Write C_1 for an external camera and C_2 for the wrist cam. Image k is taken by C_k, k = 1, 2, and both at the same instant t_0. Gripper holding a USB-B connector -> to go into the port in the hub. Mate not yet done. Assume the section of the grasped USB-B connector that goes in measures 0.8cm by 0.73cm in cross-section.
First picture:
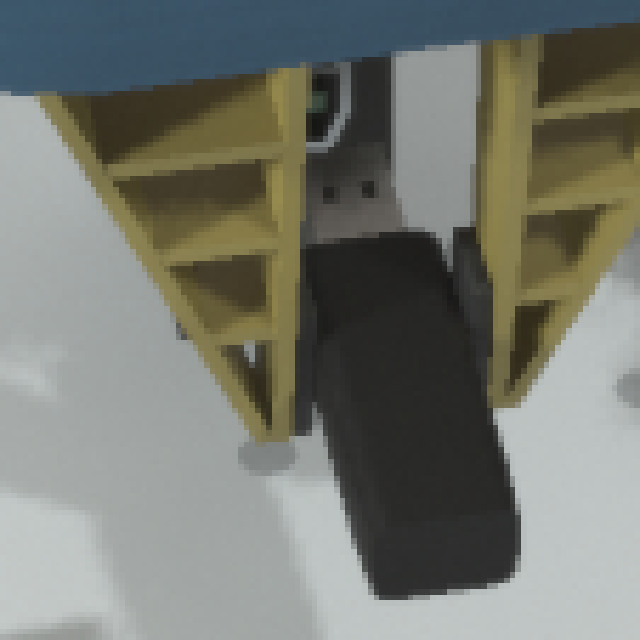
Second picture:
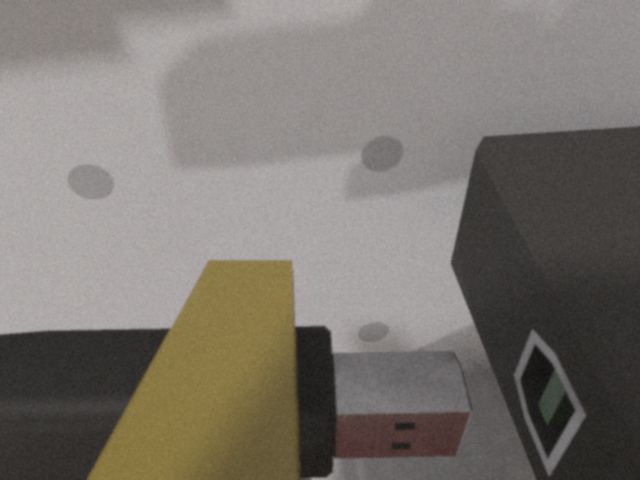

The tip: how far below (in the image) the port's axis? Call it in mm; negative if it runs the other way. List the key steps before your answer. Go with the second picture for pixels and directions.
Tip at (457, 399), port at (543, 397)
Gap along the axis ≈ 7.0 mm
Pushed straight in, it lands at (528, 392)
Its miss has a component of 6.5 px toward the top of the picture
Scale that way ≈ 11.21 px/mm
Offset = 6.5 / 11.21 = 0.6 mm
Final answer: -0.6
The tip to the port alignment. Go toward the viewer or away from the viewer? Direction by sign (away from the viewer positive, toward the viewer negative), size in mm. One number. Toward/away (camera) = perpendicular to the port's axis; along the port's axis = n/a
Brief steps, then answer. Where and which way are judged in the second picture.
The second picture: tip at (457, 399), port at (543, 397)
The first picture: tip at (335, 175), port at (292, 111)
Let g be the gap along the axis, d the offset away from the second picture's camera, and s the offset downward in the second picture
s ≈ -0.6 mm
In the second picture it looks 7.7 mm out along the axis: 0.91 g + 0.41 d = 7.7
In the first picture it looks 1.9 mm across the axis (right is positive): 0.73 d + 0.68 s = 1.9
Solving: g = 7.0 mm, d = 3.2 mm
Final answer: -3.2
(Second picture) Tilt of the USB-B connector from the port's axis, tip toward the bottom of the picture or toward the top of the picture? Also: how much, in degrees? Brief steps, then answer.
Tip at (457, 399)
30 mm back along its center line: (141, 405)
If it were straight, that would be at (136, 432)
The difference has a component of 27.2 px toward the top of the picture
At about 11.22 px/mm, that's 27.2 / 11.22 = 2.4 mm
Its tail end leans asin(2.4 / 30) = 5° that way, so its tip points toward the bottom of the picture
Final answer: 5° down
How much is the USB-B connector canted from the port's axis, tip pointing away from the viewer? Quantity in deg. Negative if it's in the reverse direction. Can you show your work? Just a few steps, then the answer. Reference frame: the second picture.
If it were straight, the USB-B connector would be seen about 74° from end-on
It's seen about 76° from end-on
Its tail end leans 76 - 74 = 2° away from the viewer, so its tip points toward the viewer
Final answer: -2
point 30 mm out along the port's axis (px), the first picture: (363, 334)
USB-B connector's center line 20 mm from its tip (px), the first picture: (383, 340)
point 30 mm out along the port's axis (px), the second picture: (210, 432)
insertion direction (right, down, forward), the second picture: [0.99, -0.08, 0.08]
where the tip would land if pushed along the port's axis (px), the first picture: (319, 125)
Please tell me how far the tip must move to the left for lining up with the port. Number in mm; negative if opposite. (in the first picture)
1.9
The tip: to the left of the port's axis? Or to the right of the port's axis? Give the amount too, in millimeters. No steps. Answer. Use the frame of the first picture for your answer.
1.9 mm right
